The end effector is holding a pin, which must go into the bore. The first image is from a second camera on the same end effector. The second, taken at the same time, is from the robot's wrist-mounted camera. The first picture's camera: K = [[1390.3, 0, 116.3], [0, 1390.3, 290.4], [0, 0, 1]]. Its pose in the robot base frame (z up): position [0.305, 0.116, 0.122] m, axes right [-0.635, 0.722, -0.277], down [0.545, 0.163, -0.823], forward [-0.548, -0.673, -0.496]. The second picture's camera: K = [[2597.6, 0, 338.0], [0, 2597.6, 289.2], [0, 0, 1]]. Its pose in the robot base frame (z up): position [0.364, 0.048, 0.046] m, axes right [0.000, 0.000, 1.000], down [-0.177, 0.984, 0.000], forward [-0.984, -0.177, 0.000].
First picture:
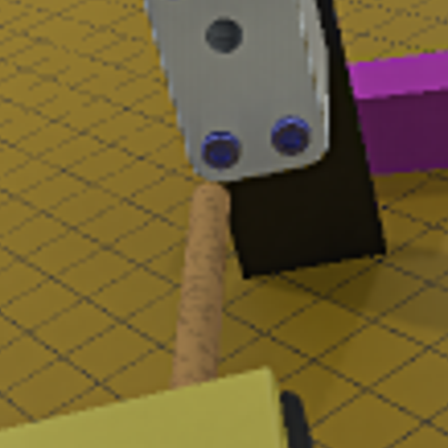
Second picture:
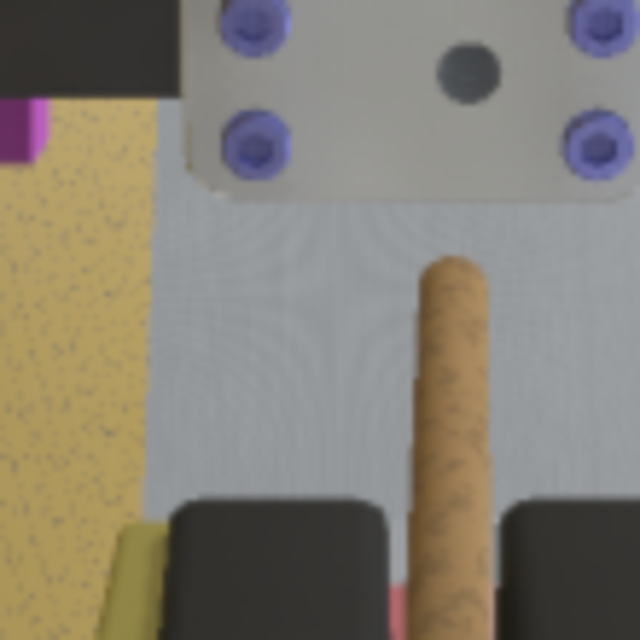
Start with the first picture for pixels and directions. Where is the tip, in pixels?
[210, 199]

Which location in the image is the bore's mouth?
[224, 35]

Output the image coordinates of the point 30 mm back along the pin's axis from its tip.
[195, 371]

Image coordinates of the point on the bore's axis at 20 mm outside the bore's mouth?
[216, 100]

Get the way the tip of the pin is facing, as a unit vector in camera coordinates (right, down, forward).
[0.10, -0.58, 0.81]

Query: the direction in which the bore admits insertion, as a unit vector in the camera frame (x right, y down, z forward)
[0.11, -0.54, 0.83]

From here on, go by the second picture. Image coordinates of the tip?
[453, 287]

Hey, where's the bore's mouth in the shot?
[469, 73]

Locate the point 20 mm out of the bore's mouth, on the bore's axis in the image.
[482, 174]

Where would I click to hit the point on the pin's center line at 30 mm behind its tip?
[449, 533]

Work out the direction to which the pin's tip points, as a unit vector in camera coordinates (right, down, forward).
[0.05, -0.41, 0.91]

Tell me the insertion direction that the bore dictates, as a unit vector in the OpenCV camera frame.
[0.00, -0.41, 0.91]

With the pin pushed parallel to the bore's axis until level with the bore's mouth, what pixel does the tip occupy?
[431, 70]

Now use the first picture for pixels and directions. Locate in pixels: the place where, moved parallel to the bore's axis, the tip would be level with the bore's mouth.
[227, 55]

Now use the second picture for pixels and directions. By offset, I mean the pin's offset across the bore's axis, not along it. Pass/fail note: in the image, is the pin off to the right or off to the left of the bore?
Off to the left

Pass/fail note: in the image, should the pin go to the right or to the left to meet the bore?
To the right

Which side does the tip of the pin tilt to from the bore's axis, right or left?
Right

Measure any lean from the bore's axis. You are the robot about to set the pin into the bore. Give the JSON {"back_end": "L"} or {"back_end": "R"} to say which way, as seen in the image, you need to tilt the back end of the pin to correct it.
{"back_end": "R"}

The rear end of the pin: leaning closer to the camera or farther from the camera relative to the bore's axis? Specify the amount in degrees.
Closer, 0.4°

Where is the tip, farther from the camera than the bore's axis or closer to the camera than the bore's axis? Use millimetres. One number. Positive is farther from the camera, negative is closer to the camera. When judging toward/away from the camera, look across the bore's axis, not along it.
-1

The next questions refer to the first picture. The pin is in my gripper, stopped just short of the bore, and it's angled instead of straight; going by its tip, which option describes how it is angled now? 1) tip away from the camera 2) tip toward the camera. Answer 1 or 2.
2

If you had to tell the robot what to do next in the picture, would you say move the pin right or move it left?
I'd say move it left.
